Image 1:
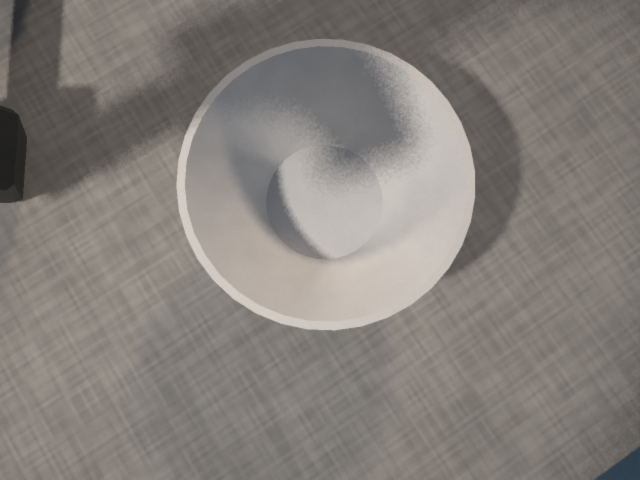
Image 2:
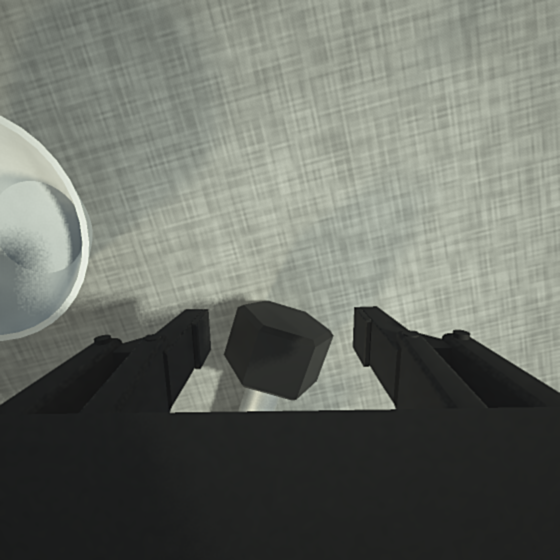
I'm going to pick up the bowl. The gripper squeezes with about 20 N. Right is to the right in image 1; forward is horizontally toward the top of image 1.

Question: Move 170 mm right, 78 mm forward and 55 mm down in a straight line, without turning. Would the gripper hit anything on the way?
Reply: Yes
